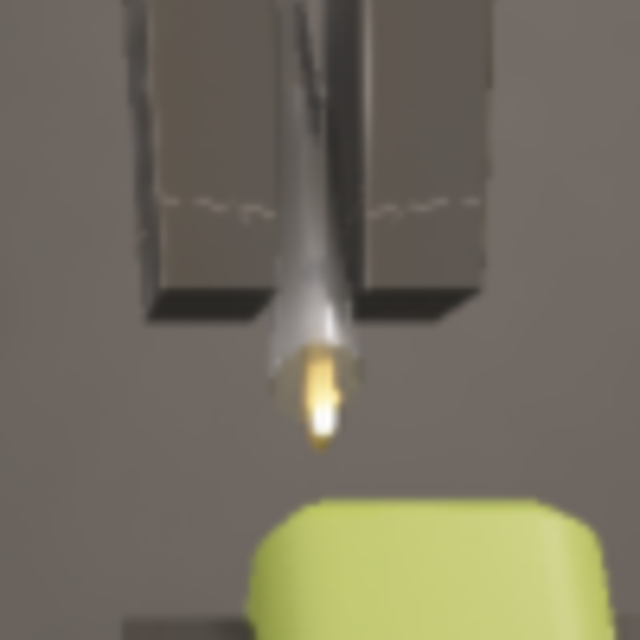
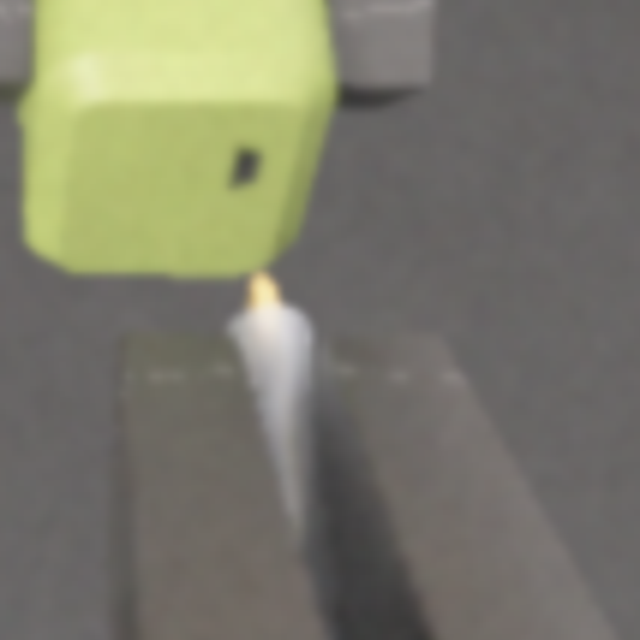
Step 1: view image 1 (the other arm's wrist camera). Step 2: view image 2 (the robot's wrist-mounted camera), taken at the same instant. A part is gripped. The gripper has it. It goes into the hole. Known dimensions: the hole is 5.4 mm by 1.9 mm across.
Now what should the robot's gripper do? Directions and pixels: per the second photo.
It's lined up and straight, so slide it straight in.
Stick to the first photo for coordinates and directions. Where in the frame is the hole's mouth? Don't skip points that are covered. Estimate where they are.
(335, 571)
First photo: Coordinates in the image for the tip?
(322, 441)
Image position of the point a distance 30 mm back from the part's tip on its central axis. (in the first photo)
(288, 86)
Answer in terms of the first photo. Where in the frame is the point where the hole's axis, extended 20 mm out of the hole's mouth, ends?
(310, 308)
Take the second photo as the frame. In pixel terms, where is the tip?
(259, 282)
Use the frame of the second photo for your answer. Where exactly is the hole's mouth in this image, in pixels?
(246, 168)
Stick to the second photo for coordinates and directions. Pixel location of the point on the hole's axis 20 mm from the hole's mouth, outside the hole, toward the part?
(272, 420)
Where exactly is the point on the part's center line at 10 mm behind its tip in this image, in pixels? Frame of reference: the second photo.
(272, 413)
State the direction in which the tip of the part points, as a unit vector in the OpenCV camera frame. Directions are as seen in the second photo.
[-0.02, -0.81, 0.59]
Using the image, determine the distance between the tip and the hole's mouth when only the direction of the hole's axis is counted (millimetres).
9.5 mm
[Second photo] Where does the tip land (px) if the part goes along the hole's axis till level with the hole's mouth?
(247, 167)
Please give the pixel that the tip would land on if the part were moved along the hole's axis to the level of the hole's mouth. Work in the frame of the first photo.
(334, 571)
